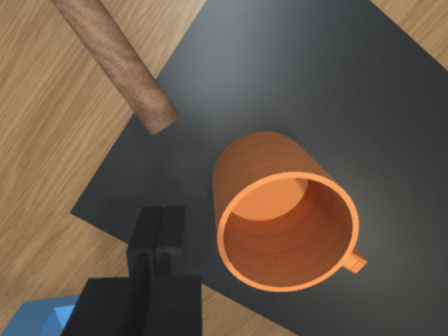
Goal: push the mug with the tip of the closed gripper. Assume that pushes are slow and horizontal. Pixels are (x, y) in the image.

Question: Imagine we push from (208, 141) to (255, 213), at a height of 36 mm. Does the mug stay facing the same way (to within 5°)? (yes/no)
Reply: no

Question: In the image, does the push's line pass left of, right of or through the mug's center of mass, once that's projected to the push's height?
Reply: Left of it

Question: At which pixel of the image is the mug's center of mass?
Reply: (276, 201)

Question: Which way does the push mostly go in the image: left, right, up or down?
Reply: down
